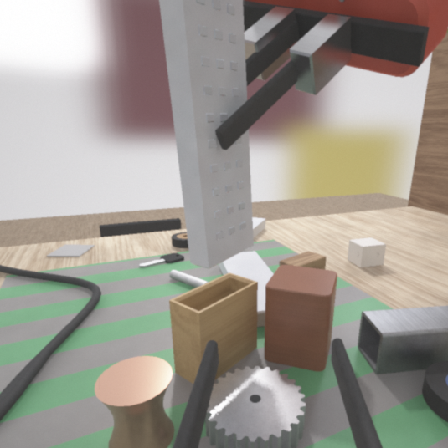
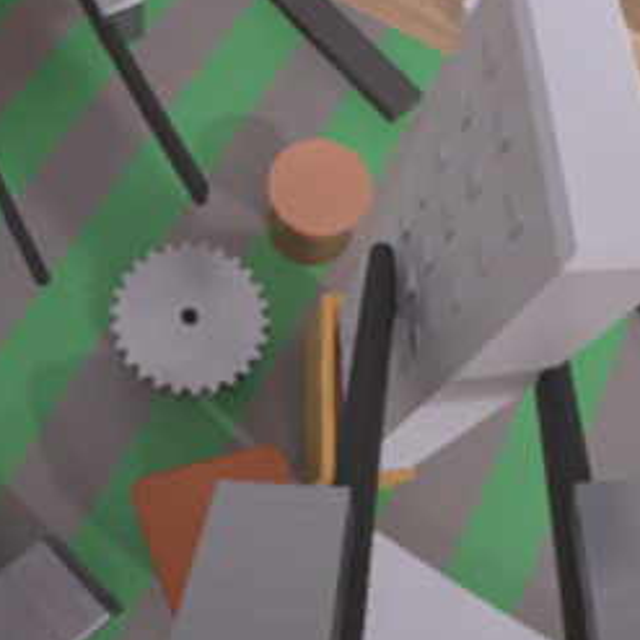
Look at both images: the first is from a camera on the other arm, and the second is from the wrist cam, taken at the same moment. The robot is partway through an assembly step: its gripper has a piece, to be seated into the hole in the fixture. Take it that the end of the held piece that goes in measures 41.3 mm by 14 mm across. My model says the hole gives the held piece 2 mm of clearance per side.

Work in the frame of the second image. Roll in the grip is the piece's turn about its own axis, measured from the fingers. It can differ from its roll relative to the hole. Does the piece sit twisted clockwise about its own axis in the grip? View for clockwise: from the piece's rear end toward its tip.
No
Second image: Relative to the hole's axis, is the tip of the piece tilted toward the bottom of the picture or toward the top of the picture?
Down
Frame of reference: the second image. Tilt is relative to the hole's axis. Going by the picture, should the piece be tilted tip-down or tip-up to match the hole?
tip-up
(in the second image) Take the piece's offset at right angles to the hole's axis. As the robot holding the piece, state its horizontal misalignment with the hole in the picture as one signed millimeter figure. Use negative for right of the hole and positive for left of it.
+2 mm
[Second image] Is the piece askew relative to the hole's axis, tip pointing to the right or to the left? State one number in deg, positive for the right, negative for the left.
-1.0
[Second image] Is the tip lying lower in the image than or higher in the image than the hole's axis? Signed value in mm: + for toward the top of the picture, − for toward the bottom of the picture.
-5
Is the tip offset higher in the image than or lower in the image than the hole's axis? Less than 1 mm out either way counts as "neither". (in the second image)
Lower
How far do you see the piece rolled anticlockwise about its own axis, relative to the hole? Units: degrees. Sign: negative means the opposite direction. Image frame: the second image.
2.1
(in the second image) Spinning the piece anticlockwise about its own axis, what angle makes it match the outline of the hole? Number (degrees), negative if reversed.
-2.1
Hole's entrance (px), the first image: [216, 290]
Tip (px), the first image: [224, 255]
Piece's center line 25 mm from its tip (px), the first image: [220, 215]
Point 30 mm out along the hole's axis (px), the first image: [214, 243]
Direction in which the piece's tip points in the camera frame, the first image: [0.03, 0.93, 0.36]
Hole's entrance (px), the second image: [367, 385]
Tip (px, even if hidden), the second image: [371, 389]
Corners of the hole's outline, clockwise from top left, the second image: [333, 305], [397, 307], [402, 466], [334, 465]
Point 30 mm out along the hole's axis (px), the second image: [385, 362]
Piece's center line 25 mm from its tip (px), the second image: [391, 363]
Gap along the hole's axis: 22 mm
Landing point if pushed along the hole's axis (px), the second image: [358, 403]
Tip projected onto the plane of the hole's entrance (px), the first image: [224, 288]
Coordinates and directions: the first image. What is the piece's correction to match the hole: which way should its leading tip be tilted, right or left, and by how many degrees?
Left, 3.0 degrees
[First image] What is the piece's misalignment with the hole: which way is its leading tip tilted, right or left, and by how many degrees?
Right, 3.0 degrees
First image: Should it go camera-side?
Yes.
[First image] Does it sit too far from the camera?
Yes.
